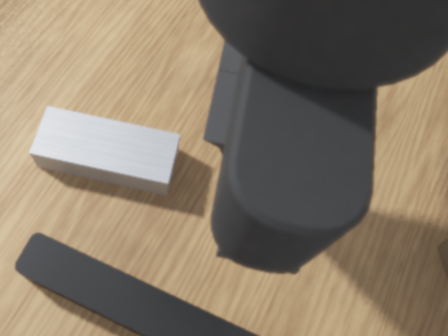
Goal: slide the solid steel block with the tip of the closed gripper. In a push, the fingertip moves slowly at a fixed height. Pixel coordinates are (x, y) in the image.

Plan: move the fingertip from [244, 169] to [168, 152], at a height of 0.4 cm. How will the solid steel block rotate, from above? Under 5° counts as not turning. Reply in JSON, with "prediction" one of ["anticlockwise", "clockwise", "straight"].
{"prediction": "straight"}
